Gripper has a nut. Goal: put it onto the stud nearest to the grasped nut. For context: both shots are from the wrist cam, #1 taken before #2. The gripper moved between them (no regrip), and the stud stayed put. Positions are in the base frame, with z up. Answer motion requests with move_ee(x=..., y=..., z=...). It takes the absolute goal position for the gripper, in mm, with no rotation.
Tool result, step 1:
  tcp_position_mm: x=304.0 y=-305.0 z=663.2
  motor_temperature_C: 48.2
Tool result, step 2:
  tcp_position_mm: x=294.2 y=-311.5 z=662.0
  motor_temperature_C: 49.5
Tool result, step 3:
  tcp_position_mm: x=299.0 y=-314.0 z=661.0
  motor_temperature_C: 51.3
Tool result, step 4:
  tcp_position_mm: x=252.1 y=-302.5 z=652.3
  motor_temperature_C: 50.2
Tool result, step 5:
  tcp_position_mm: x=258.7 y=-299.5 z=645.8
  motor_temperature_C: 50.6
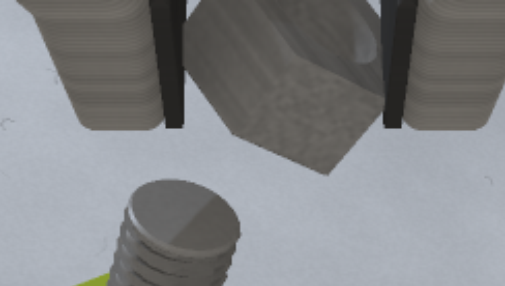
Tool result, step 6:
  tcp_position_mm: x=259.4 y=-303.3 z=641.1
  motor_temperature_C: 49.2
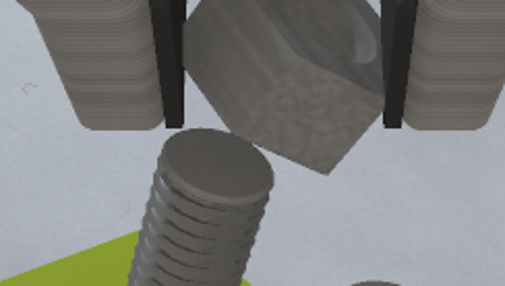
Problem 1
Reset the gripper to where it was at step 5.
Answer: move_ee(x=258.7, y=-299.5, z=645.8)
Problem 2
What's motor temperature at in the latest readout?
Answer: 49.2 C
